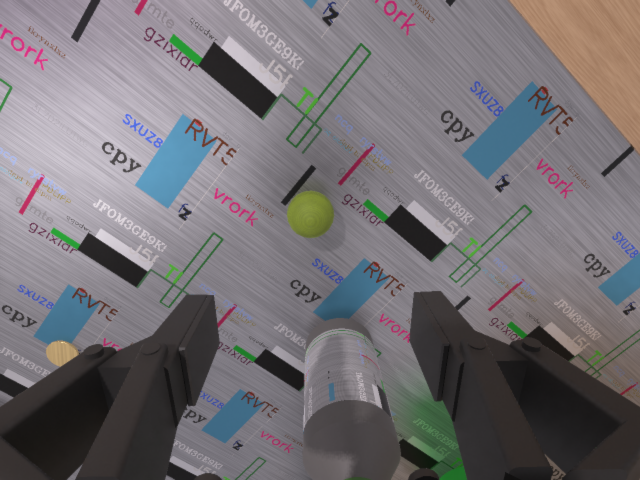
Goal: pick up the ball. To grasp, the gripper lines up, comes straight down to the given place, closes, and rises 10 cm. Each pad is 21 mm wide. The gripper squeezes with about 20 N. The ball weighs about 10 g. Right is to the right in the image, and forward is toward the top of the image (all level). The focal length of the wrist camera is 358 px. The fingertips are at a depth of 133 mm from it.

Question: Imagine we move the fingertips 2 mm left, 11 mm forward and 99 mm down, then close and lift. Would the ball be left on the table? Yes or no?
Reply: Yes

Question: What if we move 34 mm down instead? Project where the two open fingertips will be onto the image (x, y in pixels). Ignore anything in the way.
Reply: [235, 278] and [392, 276]

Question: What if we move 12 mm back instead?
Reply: [220, 346] and [408, 343]

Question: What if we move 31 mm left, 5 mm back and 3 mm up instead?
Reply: [131, 337] and [328, 334]

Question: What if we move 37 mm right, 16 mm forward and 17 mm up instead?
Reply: [317, 305] and [546, 302]
